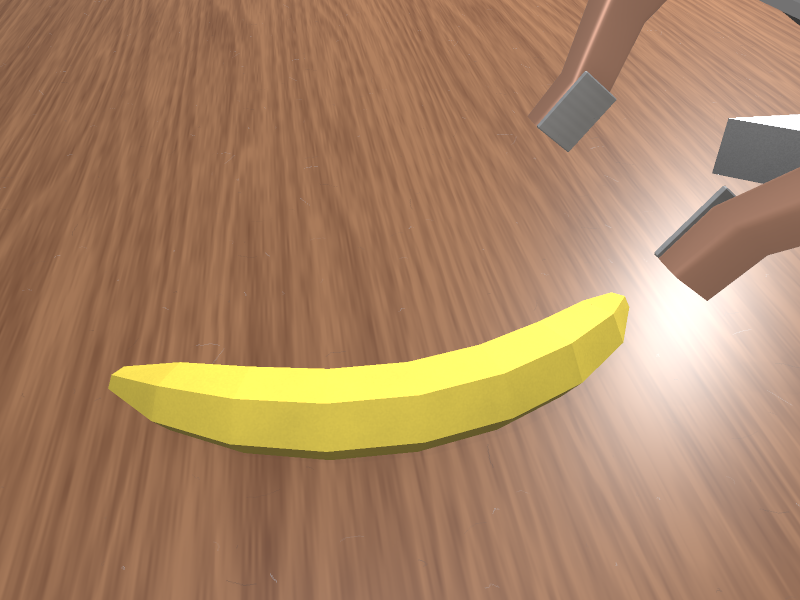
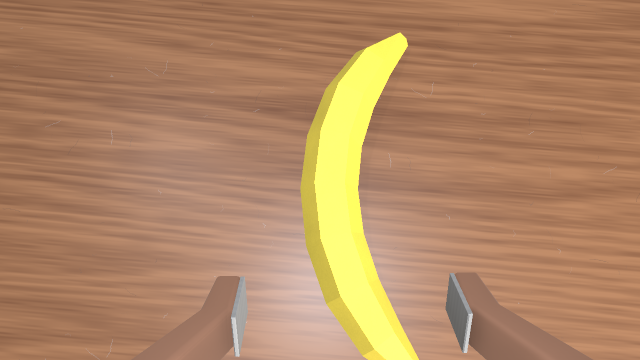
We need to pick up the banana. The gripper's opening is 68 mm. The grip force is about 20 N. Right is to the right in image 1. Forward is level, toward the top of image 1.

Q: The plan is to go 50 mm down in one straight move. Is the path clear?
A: Yes
